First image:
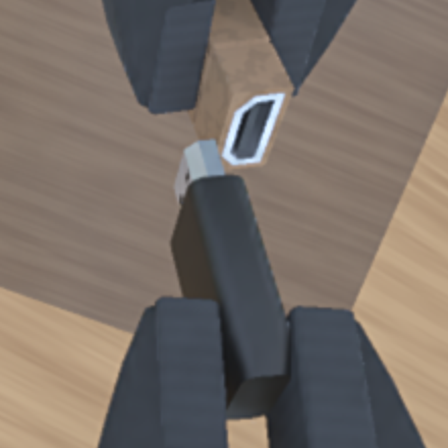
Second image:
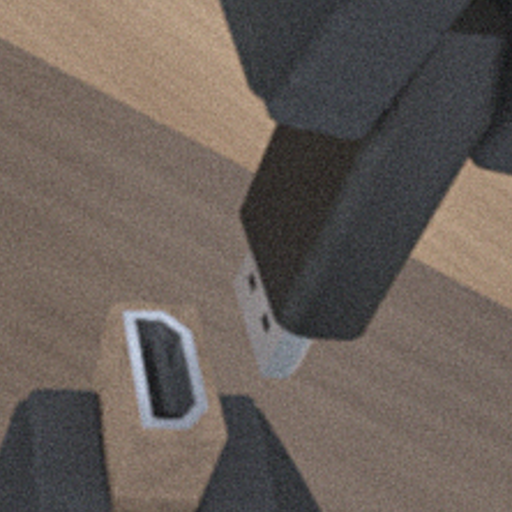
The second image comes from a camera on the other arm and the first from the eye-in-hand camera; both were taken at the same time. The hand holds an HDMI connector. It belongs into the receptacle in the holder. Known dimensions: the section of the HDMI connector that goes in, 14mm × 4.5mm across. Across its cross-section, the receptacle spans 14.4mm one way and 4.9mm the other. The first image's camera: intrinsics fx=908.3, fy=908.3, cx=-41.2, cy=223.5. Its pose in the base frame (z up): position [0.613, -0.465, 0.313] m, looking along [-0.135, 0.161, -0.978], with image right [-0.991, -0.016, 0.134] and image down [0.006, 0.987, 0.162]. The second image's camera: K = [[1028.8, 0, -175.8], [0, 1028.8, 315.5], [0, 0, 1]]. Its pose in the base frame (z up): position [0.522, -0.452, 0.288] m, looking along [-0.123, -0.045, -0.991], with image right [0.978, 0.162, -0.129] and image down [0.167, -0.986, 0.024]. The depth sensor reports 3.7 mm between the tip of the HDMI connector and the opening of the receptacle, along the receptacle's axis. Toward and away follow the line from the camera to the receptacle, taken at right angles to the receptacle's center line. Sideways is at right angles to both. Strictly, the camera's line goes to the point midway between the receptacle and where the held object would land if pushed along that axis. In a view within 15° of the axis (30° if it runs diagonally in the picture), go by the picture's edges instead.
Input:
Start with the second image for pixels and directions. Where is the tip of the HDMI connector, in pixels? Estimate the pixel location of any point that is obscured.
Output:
[266, 331]
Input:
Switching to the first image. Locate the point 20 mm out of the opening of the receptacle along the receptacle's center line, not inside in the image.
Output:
[293, 229]
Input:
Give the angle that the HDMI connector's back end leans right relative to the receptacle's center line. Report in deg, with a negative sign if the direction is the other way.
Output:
-4
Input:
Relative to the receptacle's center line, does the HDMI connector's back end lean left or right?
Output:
left
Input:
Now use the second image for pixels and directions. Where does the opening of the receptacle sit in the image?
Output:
[165, 367]
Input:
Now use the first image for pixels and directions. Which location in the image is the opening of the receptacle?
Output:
[250, 131]
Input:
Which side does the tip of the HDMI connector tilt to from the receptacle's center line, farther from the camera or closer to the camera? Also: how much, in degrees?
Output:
0 degrees
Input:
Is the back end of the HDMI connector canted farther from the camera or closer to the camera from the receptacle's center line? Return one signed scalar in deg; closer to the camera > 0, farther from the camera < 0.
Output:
0
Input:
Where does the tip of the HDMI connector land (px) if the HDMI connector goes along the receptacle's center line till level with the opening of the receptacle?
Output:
[185, 149]
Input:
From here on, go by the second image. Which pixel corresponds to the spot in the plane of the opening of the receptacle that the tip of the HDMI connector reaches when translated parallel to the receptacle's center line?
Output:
[257, 352]
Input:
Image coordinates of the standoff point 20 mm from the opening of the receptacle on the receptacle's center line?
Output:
[209, 235]
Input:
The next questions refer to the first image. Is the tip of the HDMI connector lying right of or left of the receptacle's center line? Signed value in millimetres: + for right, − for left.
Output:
-11
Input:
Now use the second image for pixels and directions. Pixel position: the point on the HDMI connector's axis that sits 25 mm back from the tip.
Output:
[359, 143]
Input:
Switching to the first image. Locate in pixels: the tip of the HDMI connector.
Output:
[192, 166]
